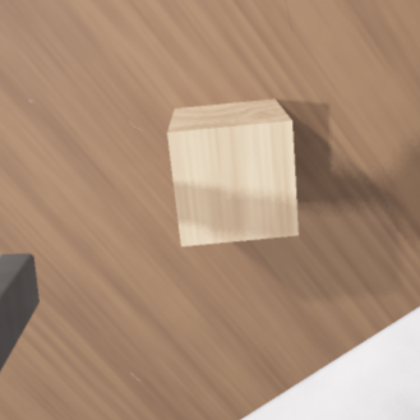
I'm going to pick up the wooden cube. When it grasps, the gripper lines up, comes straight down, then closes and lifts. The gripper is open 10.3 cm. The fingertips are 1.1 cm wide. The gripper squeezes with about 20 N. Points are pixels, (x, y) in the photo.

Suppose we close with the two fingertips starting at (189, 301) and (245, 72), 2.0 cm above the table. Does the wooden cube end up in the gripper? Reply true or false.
true
